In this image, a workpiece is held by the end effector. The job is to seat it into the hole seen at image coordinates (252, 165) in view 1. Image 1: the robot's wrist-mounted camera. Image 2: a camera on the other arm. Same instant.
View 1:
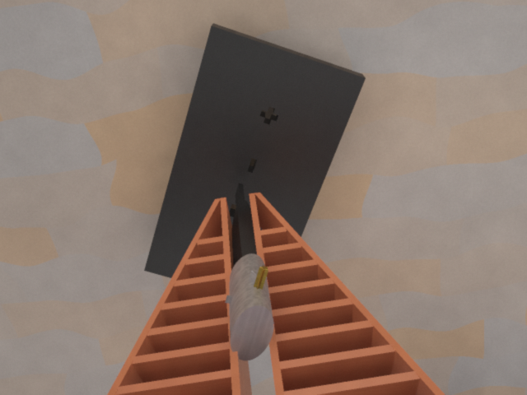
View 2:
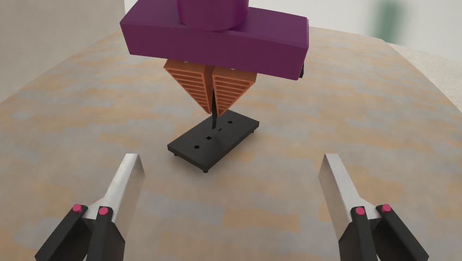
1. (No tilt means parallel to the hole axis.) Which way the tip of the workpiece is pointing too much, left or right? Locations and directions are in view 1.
It points too much to the left.
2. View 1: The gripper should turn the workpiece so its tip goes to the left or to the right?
So the tip goes to the right.
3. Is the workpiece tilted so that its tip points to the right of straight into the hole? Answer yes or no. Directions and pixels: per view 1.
no
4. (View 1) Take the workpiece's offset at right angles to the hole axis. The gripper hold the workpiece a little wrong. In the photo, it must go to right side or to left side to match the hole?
Right side
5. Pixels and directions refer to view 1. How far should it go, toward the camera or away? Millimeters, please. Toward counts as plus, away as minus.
+6.9 mm
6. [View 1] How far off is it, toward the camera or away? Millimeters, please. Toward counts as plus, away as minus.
-6.9 mm
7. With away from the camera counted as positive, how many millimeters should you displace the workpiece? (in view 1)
-6.9 mm
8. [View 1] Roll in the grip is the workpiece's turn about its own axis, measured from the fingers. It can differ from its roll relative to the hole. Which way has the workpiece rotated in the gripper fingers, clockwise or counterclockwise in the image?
Clockwise
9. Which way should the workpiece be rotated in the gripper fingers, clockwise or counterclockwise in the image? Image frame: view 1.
Counterclockwise
